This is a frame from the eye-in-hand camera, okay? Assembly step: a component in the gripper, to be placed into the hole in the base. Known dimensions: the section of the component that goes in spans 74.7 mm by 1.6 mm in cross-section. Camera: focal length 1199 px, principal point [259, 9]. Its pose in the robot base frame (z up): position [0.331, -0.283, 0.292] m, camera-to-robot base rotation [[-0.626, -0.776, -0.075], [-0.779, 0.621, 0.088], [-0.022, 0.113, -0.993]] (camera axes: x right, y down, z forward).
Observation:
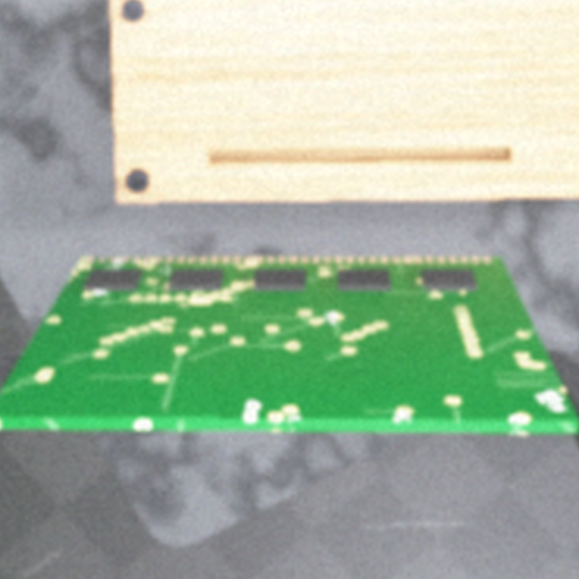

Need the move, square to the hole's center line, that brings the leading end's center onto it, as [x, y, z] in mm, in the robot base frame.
[-12.9, -12.1, 0.0]
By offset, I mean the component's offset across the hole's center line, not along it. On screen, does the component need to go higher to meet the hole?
No
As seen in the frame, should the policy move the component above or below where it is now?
Below
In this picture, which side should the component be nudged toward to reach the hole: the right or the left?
It should be nudged toward the right.
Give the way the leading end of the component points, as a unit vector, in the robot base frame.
[-0.02, -0.02, -1.00]
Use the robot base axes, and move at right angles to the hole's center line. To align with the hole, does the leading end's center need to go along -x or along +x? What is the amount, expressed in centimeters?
1.3 cm -x
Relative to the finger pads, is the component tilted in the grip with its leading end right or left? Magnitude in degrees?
2° right
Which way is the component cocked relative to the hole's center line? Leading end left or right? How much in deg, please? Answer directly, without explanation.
1° right
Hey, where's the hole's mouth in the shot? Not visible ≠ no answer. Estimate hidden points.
[358, 156]
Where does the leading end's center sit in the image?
[290, 260]
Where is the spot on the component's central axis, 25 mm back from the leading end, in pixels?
[286, 310]
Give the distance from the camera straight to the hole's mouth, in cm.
30.7 cm
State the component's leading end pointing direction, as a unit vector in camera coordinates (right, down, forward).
[0.05, -0.11, 0.99]
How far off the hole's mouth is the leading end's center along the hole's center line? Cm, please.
Unclear from nearly end-on: probably 7 to 10.2 cm. A side view would help.
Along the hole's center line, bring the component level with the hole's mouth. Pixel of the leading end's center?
[288, 146]
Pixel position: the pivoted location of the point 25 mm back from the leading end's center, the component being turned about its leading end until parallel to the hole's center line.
[290, 310]
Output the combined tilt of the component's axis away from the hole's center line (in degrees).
1
